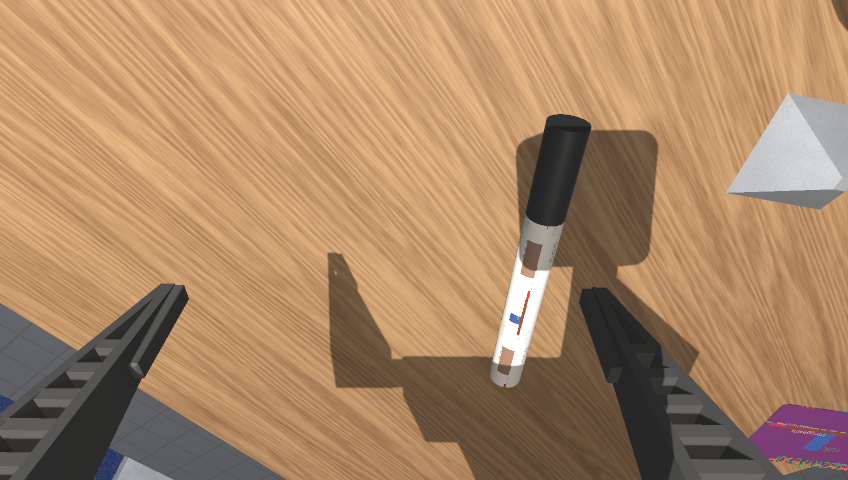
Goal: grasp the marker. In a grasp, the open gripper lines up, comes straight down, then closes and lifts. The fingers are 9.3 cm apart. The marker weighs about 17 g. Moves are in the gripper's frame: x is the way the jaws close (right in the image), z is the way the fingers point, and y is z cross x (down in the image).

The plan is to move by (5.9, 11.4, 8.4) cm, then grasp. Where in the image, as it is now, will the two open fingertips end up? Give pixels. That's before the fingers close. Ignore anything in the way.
(429, 350) and (614, 352)

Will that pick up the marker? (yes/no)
yes
